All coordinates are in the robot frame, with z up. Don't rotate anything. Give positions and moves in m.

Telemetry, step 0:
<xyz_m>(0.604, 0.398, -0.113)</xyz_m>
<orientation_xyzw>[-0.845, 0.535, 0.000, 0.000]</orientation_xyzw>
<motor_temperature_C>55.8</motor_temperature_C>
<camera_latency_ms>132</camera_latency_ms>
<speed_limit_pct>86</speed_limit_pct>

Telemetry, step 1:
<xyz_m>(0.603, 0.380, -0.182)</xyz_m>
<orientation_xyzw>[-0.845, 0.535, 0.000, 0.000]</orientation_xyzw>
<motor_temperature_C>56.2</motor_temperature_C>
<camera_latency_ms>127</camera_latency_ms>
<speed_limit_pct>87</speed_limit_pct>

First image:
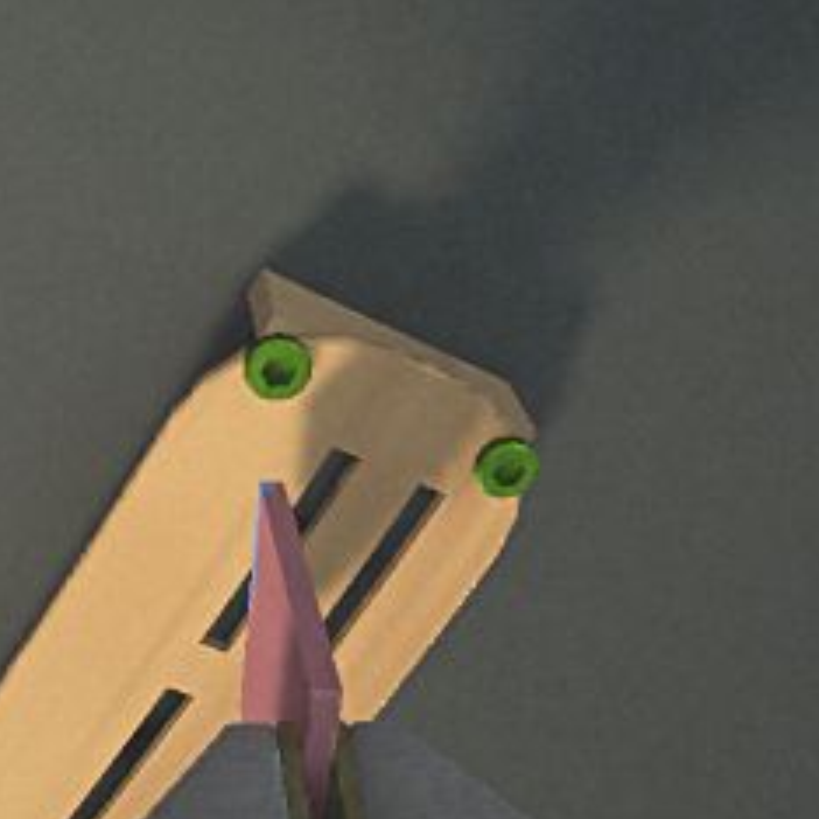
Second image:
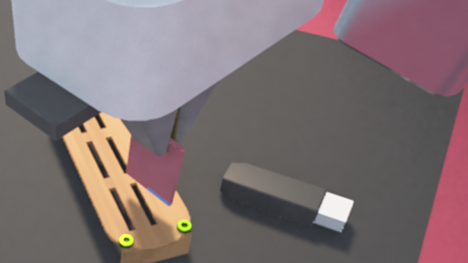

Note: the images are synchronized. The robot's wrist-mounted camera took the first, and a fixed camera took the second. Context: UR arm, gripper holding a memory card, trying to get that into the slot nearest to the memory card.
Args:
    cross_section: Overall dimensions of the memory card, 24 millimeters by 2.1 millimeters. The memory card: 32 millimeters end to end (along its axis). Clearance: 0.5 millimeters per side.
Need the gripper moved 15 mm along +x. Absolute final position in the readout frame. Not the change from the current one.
(0.618, 0.380, -0.182)
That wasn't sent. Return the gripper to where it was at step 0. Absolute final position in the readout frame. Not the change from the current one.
(0.604, 0.398, -0.113)
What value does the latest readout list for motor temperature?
56.2 C
